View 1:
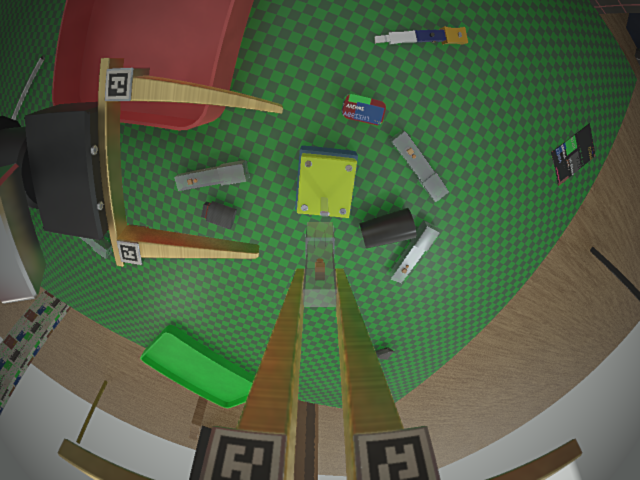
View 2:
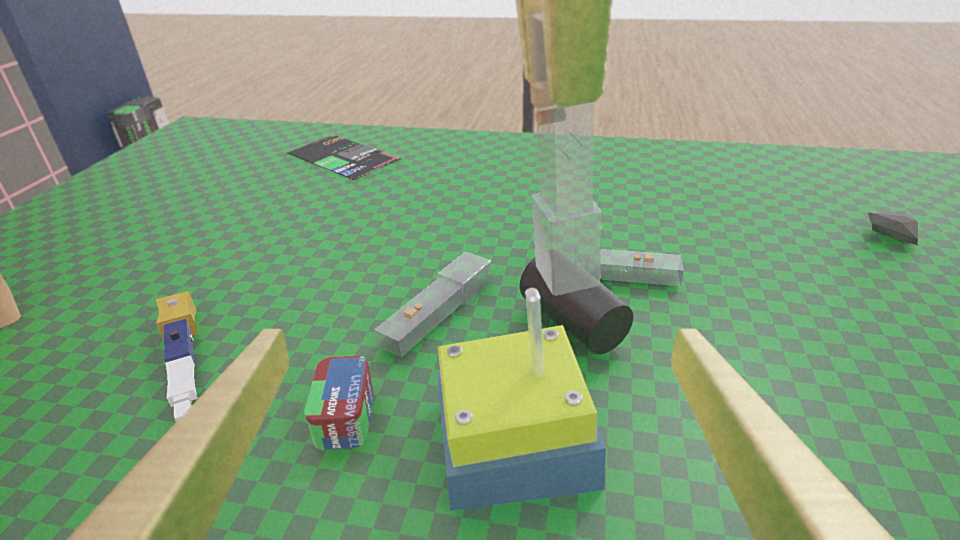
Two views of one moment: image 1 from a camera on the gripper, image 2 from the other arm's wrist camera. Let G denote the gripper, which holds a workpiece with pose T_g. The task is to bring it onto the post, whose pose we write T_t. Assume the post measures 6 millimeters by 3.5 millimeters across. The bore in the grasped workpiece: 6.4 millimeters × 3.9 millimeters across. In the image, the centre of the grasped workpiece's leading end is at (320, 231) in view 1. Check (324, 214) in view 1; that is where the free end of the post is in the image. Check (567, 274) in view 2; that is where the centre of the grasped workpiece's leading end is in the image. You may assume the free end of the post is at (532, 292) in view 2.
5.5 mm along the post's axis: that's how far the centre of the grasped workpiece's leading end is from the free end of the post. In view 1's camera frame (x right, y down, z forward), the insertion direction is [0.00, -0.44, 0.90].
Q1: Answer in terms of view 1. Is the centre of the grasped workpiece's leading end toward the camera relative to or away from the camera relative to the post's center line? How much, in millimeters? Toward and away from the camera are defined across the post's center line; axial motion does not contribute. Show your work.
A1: View 1: leading end at (320, 231), post at (324, 214)
View 2: leading end at (567, 274), post at (532, 292)
Let g be the gap along the axis, d the offset away from view 1's camera, and s the offset to the right in view 1
s ≈ -3.1 mm
In view 1 it looks 10.6 mm out along the axis: 0.35 g + 0.94 d + 0.02 s = 10.6
In view 2 it looks 4.2 mm out along the axis: 0.79 g + 0.18 d + 0.59 s = 4.2
Solving: g = 5.5 mm, d = 9.3 mm
Answer: Away, 9.3 mm
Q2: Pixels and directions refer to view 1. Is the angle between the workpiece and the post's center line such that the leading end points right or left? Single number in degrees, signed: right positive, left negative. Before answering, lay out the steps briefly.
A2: Leading end at (320, 231)
50 mm back along its center line: (320, 276)
If it were straight, that would be at (320, 276)
The difference has a component of 0.0 px left
At about 2.17 px/mm, that's 0.0 / 2.17 = 0.0 mm
Its tail end leans asin(0.0 / 50) = 0° that way
Answer: 0
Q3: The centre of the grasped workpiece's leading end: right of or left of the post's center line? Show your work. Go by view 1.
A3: Leading end at (320, 231), post at (324, 214)
Gap along the axis ≈ 5.5 mm
Pushed straight on, it lands at (320, 228)
Its miss has a component of 4.8 px left
Scale that way ≈ 1.58 px/mm
Offset = 4.8 / 1.58 = 3.0 mm
Answer: Left
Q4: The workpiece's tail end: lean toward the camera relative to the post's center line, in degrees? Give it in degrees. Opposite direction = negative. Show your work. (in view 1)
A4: If it were straight, the workpiece would be seen about 24° from end-on
It's seen about 24° from end-on
Its tail end leans 24 - 24 = 0°
Answer: 0
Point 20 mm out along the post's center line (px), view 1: (325, 226)
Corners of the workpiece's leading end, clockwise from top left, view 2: (535, 264), (579, 254), (601, 285), (553, 296)
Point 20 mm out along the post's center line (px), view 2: (528, 232)
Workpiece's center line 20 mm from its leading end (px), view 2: (565, 212)
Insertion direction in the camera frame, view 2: [0.11, 0.81, 0.57]
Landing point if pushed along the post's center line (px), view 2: (567, 290)
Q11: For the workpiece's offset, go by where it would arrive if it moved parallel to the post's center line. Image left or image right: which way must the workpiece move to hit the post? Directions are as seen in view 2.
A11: Image left
